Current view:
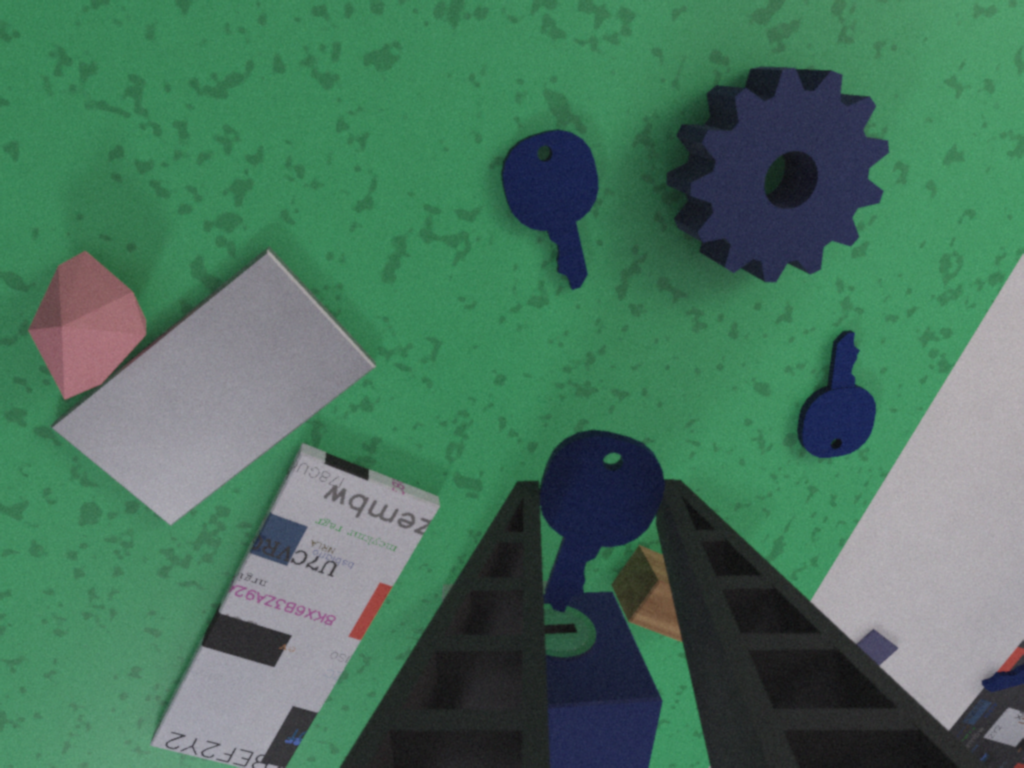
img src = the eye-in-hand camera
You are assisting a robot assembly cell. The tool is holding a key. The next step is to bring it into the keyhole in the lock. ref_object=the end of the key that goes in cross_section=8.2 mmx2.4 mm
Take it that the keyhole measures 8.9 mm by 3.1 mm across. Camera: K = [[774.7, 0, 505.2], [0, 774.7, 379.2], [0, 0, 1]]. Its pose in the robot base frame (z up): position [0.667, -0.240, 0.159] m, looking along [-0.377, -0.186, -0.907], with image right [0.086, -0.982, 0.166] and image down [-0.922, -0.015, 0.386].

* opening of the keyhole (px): (557, 629)
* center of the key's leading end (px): (558, 608)
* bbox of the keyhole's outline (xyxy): [536, 623, 577, 634]
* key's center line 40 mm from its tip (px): (615, 448)
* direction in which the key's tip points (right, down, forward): [-0.27, 0.91, 0.33]
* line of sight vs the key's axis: 56.5 degrees
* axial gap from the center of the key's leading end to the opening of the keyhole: 8 mm
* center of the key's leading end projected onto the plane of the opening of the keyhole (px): (554, 636)
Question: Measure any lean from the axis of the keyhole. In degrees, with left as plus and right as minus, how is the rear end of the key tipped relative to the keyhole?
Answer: -10.0°
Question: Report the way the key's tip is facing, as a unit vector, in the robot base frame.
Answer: [-0.98, 0.19, 0.01]
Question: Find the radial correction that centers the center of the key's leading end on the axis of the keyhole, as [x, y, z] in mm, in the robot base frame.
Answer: [0.0, -1.1, -2.5]
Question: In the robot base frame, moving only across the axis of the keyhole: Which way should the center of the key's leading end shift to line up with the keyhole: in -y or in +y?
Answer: -y
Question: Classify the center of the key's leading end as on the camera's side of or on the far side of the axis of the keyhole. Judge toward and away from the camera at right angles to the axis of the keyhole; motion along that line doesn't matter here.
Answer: camera's side
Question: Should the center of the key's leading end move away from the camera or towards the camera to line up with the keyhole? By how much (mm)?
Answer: away, 3 mm
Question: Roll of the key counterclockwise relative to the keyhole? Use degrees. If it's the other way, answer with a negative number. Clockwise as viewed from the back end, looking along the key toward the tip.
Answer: -10.8
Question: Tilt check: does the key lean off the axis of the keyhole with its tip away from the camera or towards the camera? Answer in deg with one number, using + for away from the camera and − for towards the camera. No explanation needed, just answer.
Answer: -3.9
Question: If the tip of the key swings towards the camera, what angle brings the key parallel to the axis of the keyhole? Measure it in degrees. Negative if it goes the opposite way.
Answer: -3.9
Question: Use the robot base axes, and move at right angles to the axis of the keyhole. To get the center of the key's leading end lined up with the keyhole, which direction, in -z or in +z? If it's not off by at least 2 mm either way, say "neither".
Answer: -z
